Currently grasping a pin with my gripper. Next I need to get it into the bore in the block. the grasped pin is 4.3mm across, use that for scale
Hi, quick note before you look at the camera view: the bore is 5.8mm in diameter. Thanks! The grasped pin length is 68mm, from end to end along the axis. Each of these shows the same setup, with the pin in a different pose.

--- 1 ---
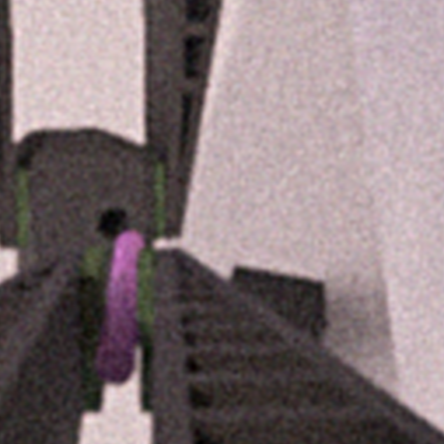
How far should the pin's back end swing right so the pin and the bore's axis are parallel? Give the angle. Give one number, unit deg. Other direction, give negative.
12
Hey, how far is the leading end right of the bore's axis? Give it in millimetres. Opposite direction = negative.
0.1
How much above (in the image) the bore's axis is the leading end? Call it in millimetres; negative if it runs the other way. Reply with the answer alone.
-1.3
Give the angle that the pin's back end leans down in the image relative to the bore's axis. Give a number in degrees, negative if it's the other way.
2
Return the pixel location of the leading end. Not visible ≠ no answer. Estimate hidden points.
[130, 244]
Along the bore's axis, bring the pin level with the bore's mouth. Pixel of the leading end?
[114, 231]

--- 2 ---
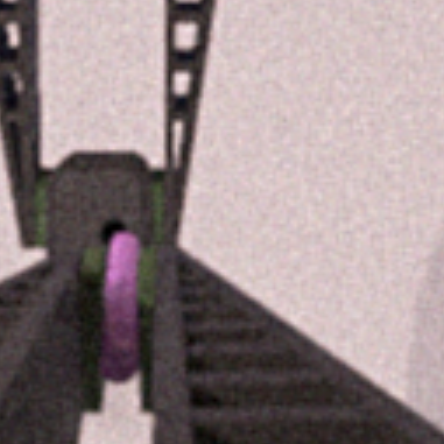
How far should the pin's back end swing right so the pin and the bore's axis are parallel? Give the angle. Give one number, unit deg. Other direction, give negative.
-1
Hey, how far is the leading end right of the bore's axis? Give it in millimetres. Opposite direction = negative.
3.7
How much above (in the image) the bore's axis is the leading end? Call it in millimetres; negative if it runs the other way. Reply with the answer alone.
4.6
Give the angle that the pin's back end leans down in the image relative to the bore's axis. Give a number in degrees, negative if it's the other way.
3
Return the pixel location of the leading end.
[125, 246]
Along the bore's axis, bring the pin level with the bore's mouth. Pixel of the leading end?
[132, 210]

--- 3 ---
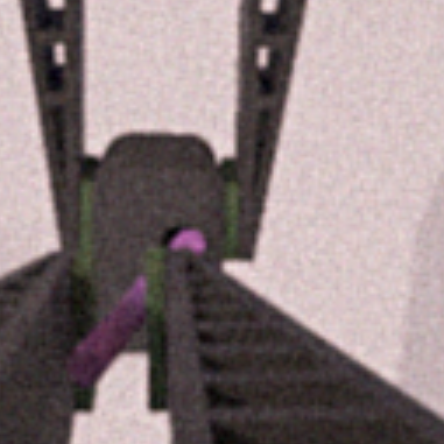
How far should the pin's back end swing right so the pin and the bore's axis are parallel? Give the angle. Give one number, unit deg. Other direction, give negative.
11
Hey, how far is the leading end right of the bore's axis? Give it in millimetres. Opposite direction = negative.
2.0
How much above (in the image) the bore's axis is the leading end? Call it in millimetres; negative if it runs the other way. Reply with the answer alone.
0.8
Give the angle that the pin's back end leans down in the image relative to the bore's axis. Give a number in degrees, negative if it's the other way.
1
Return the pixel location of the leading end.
[190, 243]
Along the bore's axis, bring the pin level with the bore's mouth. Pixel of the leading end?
[190, 238]

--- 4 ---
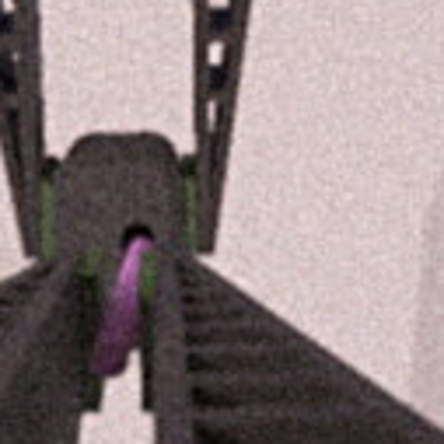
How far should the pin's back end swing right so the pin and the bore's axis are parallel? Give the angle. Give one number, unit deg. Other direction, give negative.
2
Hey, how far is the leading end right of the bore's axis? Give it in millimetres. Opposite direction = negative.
1.0
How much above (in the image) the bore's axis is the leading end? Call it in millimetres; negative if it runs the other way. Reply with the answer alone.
-1.1
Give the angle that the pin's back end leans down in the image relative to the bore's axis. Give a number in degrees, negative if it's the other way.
-2
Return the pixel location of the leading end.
[142, 252]
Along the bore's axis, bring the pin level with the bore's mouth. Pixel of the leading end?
[142, 246]

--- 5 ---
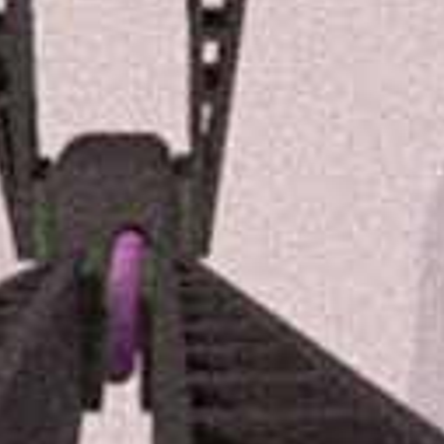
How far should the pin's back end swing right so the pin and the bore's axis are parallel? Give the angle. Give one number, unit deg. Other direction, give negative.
0
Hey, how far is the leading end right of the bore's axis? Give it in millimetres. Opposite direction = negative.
0.0
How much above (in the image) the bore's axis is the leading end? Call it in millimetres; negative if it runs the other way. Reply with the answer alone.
0.0
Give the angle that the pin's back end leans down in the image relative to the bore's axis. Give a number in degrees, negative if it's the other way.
0
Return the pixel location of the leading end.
[130, 244]
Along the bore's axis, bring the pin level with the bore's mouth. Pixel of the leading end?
[130, 241]

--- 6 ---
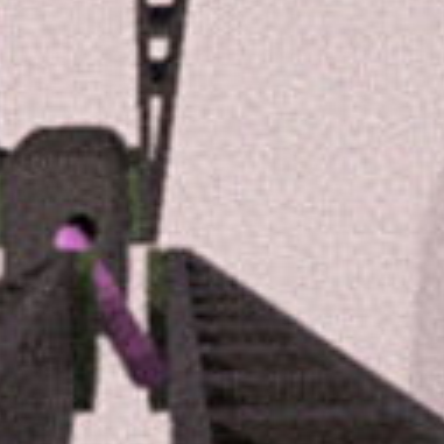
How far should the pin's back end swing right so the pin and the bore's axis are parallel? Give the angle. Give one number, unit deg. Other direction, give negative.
-11
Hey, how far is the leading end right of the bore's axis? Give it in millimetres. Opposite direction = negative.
-1.2
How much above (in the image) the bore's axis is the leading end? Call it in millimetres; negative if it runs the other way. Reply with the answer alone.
0.6
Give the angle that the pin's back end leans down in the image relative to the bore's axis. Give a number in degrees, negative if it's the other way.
2
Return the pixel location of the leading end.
[69, 239]
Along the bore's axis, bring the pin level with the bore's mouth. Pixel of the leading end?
[74, 225]

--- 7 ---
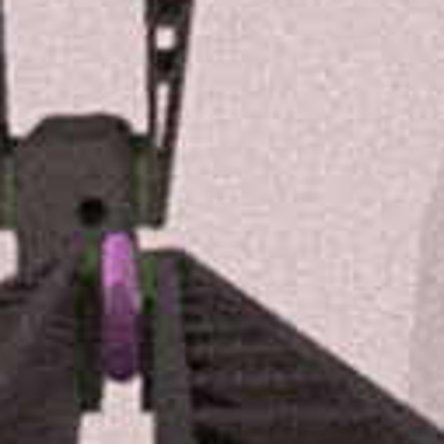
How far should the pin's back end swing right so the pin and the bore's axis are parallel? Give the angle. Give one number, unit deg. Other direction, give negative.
-2
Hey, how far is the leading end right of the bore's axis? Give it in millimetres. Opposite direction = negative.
5.5
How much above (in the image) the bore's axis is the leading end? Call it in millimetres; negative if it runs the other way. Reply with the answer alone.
-2.1
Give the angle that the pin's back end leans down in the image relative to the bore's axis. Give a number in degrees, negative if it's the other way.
0
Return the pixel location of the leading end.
[118, 246]
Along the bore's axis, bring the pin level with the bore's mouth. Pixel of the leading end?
[122, 224]

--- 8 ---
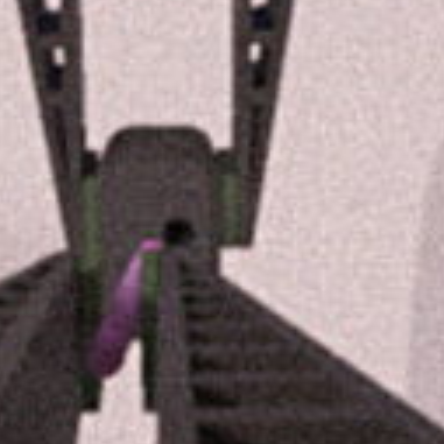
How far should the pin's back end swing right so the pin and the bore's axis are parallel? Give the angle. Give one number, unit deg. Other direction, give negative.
4
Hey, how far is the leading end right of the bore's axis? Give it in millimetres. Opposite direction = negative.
-4.5
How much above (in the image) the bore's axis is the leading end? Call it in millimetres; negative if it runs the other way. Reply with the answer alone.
-0.7
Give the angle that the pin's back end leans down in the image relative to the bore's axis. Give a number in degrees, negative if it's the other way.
-3
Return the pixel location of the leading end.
[152, 253]
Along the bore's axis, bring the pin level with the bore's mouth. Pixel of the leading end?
[152, 238]
